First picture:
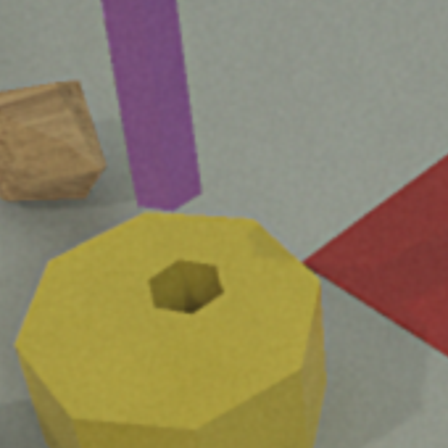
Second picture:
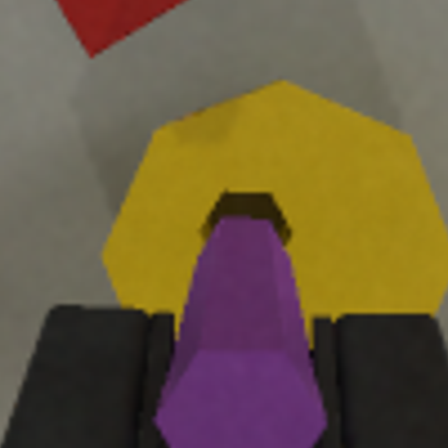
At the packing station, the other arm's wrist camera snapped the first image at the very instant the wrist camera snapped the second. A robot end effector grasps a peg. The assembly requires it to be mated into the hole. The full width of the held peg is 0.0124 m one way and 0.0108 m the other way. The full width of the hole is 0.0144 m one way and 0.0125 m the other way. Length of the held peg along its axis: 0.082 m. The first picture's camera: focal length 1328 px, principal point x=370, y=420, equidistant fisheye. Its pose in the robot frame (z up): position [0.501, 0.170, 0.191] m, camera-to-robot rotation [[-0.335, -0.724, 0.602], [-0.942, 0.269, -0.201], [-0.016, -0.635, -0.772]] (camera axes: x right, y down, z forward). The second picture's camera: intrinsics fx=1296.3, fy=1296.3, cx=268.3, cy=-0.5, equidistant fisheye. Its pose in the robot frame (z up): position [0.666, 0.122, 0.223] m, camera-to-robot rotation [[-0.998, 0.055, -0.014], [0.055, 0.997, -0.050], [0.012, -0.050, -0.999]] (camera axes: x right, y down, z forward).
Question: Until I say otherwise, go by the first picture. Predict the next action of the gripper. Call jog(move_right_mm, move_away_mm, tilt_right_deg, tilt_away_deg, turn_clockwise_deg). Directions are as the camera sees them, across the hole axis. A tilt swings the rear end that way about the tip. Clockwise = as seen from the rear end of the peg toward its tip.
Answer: jog(0.4, -0.1, 0, 0, 0)
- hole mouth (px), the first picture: x=185, y=286
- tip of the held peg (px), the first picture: x=167, y=187
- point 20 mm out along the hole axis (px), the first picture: x=171, y=201
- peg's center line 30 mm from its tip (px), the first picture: x=143, y=37
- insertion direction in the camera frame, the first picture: [0.02, 0.63, 0.77]
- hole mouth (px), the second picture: x=246, y=232
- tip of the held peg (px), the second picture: x=244, y=257
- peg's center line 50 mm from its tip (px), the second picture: x=242, y=334
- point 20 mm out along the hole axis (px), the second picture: x=245, y=251
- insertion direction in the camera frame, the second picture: [-0.01, 0.05, 1.00]
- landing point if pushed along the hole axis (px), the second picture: x=245, y=235
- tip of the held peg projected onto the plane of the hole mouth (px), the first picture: x=183, y=286
